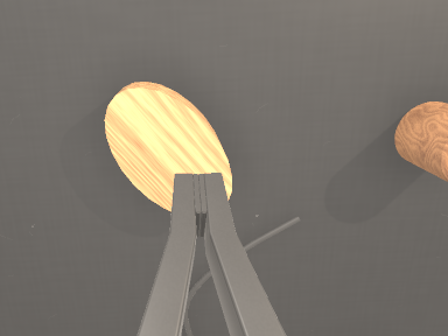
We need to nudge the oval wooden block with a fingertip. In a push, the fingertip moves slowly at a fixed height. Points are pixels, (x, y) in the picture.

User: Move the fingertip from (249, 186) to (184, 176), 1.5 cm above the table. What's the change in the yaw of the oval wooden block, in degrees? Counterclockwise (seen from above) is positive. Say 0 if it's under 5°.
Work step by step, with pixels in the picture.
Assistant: In the picture, it goes mostly left.
The center of mass is at (170, 149).
The push's line passes below the center of mass.
Pushing left, below the center of mass, turns it clockwise.
Answer: -18
